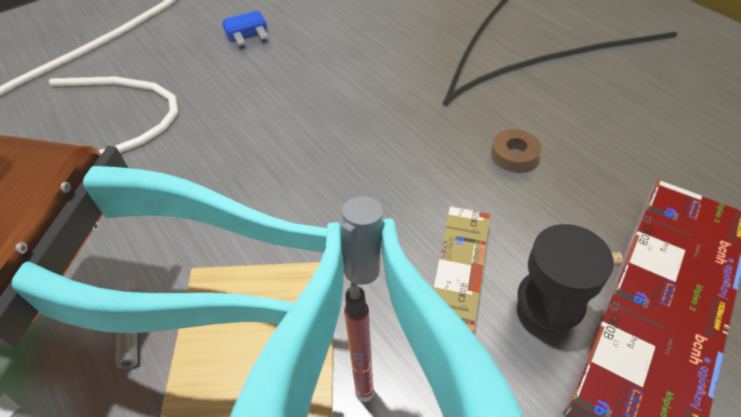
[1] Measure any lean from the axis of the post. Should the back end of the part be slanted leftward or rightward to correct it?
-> It should be slanted leftward.
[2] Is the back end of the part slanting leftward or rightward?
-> It slants rightward.
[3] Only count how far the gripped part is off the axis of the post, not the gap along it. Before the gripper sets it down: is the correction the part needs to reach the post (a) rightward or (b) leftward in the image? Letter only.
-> b
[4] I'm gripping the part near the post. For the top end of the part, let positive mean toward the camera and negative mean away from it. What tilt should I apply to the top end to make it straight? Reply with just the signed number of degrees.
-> 7
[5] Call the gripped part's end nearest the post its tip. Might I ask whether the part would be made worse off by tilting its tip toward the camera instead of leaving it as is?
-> Yes
